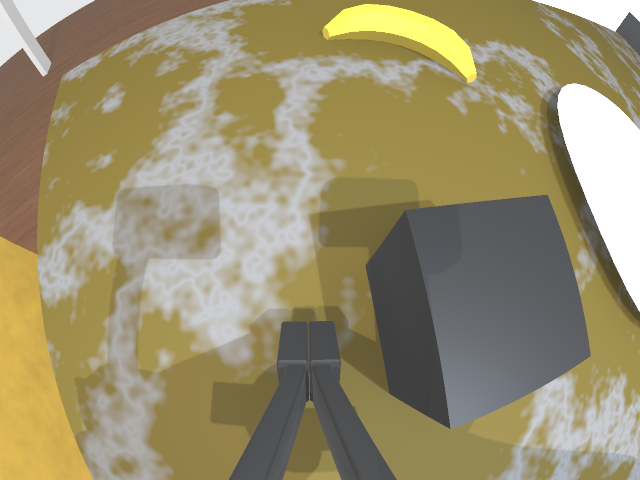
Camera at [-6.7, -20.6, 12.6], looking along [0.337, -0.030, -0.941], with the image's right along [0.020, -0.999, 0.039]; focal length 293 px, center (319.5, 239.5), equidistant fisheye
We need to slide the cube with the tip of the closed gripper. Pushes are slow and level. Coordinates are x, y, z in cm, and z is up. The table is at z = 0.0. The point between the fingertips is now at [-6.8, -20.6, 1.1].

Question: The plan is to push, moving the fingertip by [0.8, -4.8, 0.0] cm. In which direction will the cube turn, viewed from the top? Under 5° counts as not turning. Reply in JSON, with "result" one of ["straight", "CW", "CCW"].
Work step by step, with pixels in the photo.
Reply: The push goes from [308, 342] to [425, 321].
In the photo, it goes mostly right.
The center of mass is at [469, 308]. Projected to the push's height, it's at [448, 313].
The push's line passes through the center of mass.
Pushing right, through the center of mass, slides it with almost no turn.
Answer: {"result": "straight"}
